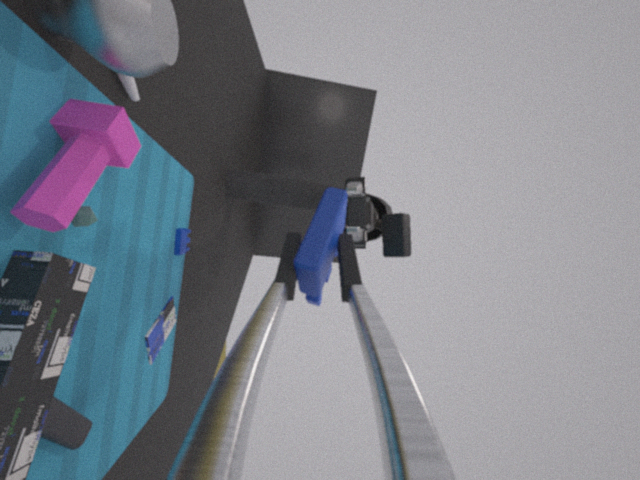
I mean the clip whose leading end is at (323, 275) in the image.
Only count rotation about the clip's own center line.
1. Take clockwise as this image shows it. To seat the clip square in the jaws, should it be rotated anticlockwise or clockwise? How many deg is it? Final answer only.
17 deg anticlockwise
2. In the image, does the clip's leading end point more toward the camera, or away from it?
away
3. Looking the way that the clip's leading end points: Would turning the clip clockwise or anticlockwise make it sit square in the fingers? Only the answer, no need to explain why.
anticlockwise
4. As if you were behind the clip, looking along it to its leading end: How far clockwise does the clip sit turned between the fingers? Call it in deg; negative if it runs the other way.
17
